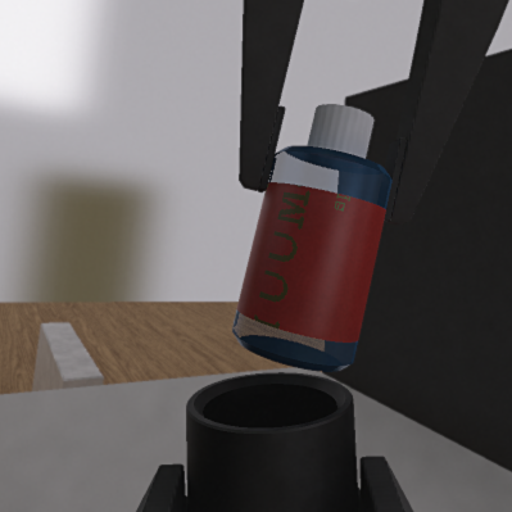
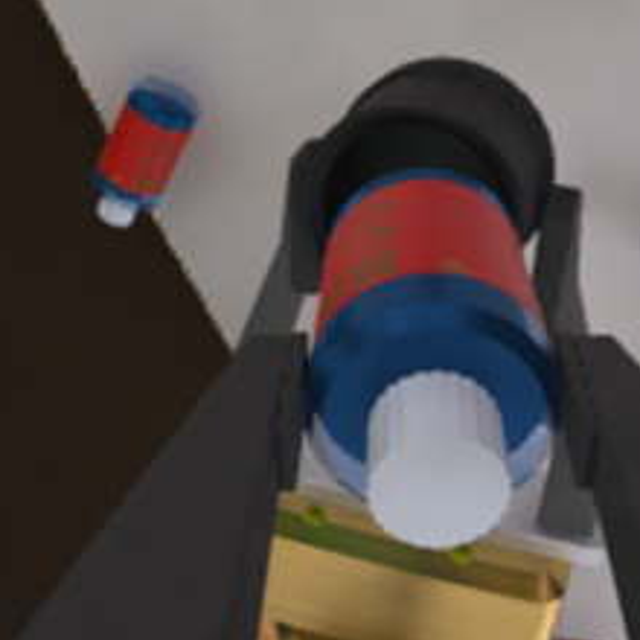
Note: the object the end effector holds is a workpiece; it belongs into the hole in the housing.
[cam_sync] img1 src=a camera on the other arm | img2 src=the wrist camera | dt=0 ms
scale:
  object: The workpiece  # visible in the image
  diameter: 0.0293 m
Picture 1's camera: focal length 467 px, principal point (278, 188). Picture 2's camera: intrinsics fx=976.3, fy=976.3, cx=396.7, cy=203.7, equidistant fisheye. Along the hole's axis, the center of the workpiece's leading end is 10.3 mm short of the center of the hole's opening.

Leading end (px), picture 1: (290, 351)
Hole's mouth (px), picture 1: (269, 396)
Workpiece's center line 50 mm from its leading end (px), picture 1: (336, 148)
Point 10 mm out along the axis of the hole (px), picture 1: (268, 353)
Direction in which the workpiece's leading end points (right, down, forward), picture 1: [-0.23, 0.97, -0.10]
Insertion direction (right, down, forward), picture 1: [0.04, 1.00, -0.09]
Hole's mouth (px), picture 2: (407, 218)
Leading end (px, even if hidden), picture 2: (422, 253)
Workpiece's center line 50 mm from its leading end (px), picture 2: (435, 443)
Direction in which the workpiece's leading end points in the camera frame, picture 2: [0.00, -0.36, 0.93]
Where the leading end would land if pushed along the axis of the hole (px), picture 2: (437, 229)
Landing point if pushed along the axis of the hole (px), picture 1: (292, 397)

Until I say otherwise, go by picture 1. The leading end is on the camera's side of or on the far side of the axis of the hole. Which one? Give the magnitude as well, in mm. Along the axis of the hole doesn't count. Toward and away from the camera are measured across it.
Camera's side, 0.9 mm

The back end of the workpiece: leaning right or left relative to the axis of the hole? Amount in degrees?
Right, 15°

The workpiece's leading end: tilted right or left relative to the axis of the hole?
Left

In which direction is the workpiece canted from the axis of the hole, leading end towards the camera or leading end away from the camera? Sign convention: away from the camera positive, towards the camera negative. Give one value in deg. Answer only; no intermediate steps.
-1

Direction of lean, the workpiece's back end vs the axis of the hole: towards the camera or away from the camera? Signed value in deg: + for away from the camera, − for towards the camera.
+1

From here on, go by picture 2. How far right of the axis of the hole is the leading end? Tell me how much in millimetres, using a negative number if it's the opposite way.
+5.1

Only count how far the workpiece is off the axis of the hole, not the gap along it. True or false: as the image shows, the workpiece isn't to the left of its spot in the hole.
True
